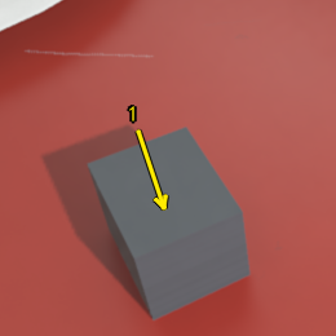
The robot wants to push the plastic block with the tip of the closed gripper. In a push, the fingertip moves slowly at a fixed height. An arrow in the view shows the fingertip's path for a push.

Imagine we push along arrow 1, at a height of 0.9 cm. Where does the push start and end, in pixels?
From [138, 131] to [163, 207]

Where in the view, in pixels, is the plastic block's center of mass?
[170, 220]

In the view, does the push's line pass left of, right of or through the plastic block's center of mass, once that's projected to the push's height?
Through it

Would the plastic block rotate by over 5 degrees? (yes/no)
no
